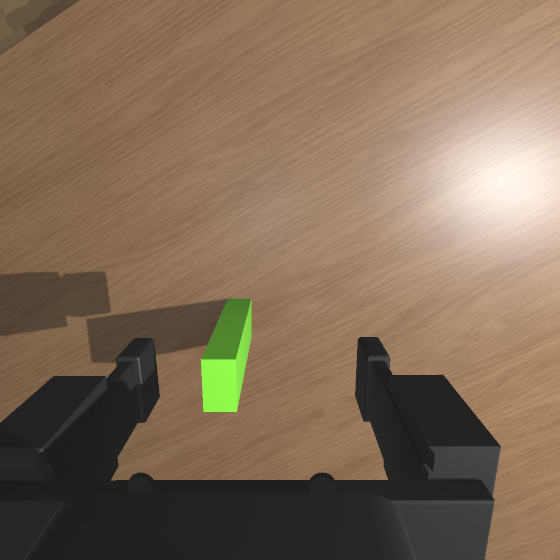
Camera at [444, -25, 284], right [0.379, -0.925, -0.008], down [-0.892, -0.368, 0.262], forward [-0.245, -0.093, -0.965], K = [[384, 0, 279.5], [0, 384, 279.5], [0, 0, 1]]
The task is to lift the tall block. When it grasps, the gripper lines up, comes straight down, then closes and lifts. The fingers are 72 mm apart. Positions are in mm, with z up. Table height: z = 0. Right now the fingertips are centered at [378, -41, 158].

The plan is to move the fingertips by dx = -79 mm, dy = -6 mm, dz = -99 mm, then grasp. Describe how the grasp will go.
The fingers miss it, and close on air.

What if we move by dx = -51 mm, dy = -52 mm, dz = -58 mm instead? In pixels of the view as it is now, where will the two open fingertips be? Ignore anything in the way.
[253, 426] and [383, 426]

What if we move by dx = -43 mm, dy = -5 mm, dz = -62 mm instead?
[177, 381] and [308, 381]
